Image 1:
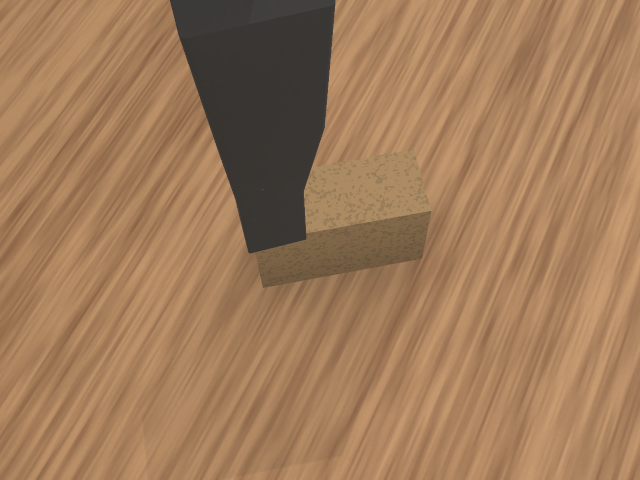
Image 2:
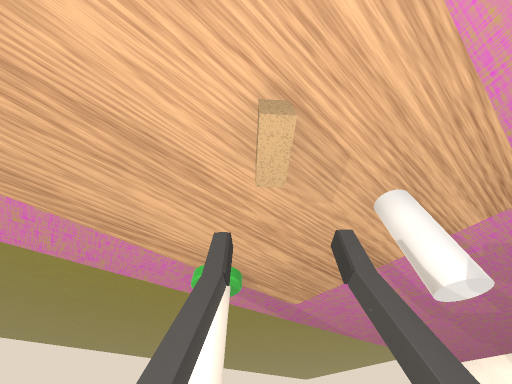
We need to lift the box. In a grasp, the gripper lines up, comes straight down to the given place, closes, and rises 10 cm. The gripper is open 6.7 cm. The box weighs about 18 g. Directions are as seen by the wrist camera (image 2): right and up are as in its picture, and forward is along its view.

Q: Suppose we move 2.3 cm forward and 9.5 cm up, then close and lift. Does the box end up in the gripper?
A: Yes.

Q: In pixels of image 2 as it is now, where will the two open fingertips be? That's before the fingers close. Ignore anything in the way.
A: [235, 112] and [320, 110]

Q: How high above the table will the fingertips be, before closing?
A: 2.5 cm
